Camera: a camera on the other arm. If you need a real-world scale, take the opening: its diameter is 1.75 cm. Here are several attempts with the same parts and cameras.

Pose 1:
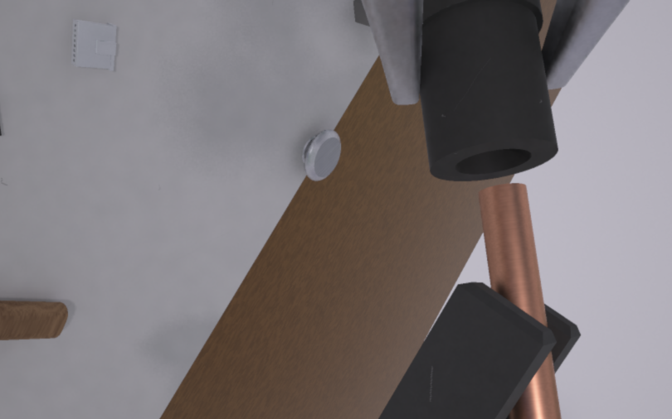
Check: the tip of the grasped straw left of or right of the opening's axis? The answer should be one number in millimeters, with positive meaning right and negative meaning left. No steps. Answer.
1.1

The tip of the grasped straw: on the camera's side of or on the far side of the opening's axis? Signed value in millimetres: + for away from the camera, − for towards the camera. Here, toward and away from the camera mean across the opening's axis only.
-1.6

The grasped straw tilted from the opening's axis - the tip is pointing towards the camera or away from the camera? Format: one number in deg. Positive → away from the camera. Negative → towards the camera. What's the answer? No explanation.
0

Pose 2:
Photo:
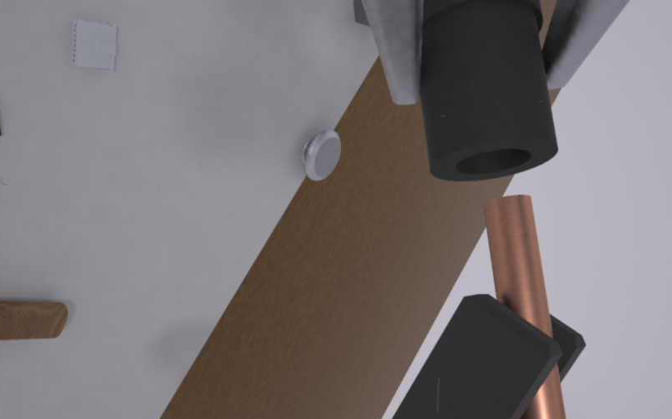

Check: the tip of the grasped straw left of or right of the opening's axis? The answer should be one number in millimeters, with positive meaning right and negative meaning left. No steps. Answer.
1.8

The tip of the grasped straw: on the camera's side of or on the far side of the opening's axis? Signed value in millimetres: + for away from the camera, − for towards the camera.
-0.5

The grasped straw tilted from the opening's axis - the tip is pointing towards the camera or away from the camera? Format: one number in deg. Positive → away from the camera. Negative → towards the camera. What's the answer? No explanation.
0

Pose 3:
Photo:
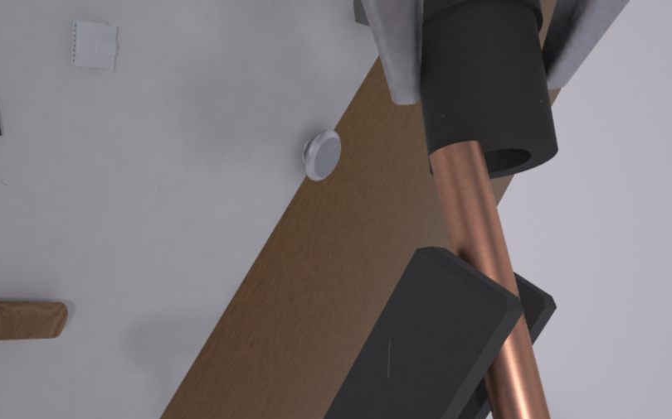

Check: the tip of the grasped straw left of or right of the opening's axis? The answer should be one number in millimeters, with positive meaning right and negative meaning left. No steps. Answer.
-7.6

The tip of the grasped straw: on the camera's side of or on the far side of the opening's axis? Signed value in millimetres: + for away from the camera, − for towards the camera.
-15.2

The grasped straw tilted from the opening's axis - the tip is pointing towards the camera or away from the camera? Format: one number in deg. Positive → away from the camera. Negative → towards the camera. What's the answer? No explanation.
-4

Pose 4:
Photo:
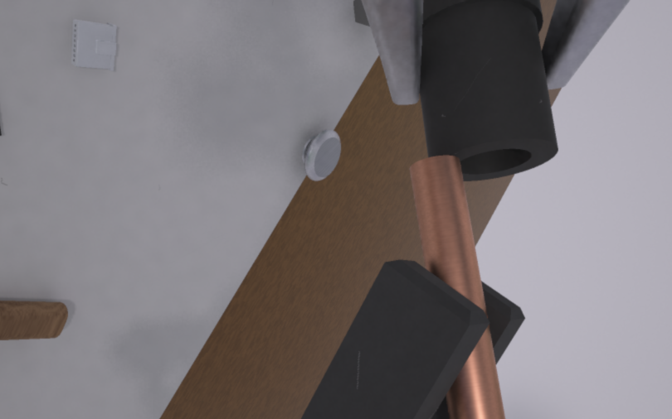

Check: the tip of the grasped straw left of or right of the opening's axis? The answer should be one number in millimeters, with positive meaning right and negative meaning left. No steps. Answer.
-12.6

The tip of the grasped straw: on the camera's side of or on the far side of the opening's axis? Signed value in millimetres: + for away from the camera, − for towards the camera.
-12.2

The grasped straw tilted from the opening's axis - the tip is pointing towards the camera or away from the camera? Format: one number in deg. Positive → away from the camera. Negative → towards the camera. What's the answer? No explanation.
0

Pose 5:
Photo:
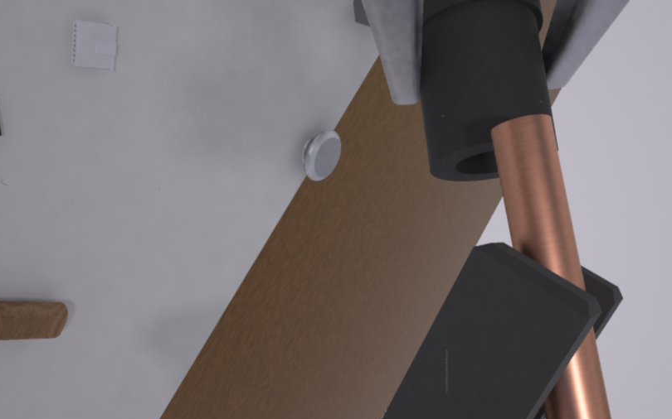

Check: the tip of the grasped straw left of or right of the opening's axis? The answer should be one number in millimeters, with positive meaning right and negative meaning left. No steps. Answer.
6.4

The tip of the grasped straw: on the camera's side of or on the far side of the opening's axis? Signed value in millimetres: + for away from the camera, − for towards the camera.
-25.8

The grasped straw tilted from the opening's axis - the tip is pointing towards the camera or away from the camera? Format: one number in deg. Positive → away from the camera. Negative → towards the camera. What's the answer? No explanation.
-5

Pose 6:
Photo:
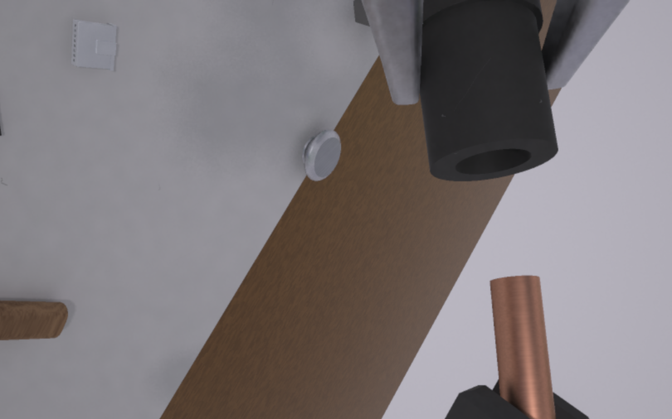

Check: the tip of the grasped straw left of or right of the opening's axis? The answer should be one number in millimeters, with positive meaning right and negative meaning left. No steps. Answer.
0.8

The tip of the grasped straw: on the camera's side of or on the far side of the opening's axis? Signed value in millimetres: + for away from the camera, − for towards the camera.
-1.7

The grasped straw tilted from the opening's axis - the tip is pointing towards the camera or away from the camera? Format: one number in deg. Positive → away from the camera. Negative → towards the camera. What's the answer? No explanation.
4
